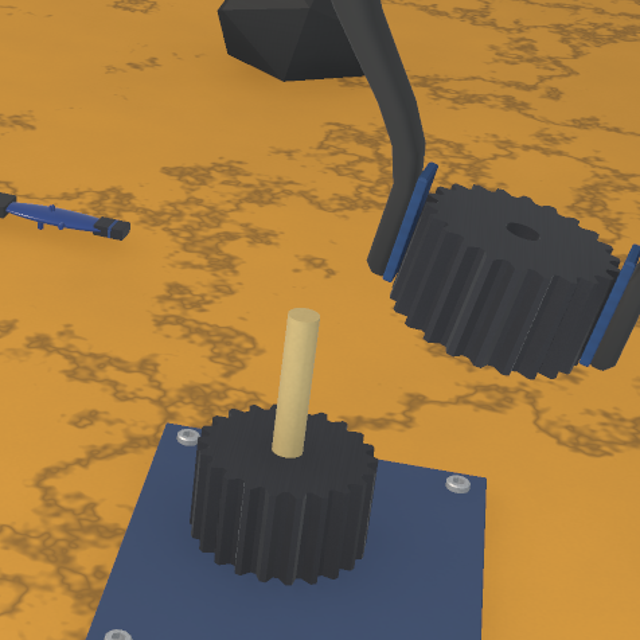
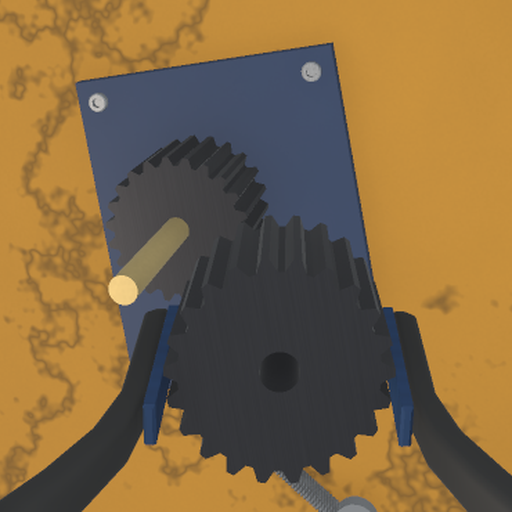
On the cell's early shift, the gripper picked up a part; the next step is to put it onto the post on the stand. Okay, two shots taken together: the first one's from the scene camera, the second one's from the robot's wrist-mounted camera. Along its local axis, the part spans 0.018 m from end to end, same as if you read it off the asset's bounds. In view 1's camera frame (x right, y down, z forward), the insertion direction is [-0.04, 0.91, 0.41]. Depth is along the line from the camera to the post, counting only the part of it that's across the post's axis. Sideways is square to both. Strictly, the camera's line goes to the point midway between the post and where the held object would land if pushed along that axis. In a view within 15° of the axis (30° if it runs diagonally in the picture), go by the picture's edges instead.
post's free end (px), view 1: (304, 315)
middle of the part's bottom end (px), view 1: (483, 324)
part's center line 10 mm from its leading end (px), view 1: (505, 273)
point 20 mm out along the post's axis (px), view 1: (317, 210)
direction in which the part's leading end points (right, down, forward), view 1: [-0.23, 0.87, 0.44]
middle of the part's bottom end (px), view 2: (281, 311)
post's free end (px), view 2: (123, 290)
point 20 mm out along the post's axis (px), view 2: (67, 352)
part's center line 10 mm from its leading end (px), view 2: (280, 342)
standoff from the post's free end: 5.2 mm
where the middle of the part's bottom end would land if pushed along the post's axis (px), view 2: (287, 296)
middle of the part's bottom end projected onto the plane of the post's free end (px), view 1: (478, 352)

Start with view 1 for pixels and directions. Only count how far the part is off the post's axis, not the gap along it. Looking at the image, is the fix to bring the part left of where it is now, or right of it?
The fix is to bring it left.

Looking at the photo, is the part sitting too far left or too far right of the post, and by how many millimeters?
Too far right, 29.9 mm

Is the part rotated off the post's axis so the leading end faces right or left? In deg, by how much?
12° left

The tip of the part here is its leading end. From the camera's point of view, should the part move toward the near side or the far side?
Toward the far side.

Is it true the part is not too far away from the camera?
Yes
